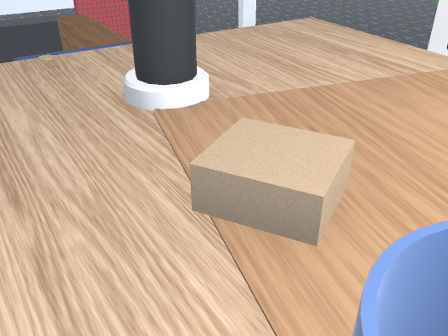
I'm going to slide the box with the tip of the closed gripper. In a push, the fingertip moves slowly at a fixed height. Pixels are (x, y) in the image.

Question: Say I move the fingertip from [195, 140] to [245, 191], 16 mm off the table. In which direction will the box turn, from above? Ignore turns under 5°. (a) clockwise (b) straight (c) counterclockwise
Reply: c
